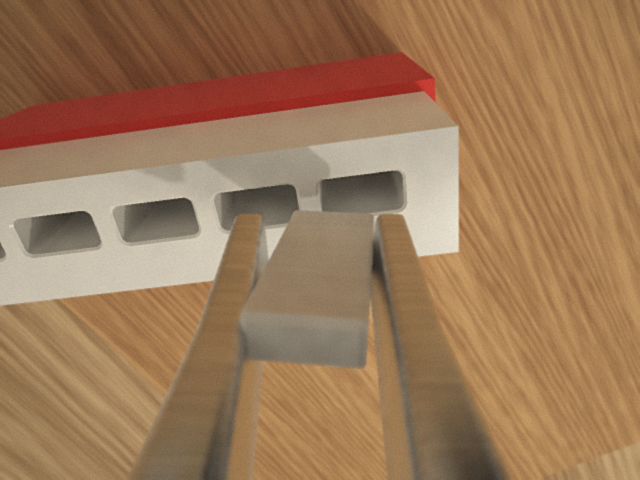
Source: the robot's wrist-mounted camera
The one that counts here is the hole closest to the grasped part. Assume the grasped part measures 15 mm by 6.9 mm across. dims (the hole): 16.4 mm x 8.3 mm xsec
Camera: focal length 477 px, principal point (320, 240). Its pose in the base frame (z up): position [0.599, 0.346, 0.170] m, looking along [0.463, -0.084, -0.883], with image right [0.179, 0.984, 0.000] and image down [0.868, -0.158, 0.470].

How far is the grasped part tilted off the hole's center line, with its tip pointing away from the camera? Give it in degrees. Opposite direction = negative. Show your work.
If it were straight, the grasped part would be seen about 27° from end-on
It's seen about 22° from end-on
Its rear end leans 27 - 22 = 5° closer to the camera, so its tip points farther from the camera
Answer: 5
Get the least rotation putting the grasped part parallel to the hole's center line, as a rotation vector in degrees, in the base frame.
[-6, 6, 0]
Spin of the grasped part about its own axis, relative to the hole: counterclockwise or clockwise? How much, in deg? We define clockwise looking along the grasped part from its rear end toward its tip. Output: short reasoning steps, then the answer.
Across its tip, its midline runs from (299, 225) to (369, 229)
Matched to the hole, that would run from (299, 230) to (368, 225)
So it's rolled about 8° clockwise
Answer: 8° clockwise
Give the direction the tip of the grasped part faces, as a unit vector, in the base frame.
[0.10, 0.11, -0.99]
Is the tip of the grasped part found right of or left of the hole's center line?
Left
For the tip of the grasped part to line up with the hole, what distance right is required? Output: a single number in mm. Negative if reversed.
6.0
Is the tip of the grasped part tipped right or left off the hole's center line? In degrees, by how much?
7° right
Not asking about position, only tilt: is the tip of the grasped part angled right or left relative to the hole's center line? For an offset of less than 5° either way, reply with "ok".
Right
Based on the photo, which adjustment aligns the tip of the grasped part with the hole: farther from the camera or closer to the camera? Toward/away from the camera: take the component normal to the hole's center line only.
Closer
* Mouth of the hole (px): (361, 195)
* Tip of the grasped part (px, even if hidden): (333, 227)
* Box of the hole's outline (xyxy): [317, 170, 405, 220]
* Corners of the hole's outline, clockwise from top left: (317, 181), (402, 170), (405, 209), (322, 220)
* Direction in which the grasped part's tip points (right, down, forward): [0.13, -0.39, 0.91]
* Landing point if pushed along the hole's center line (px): (332, 213)
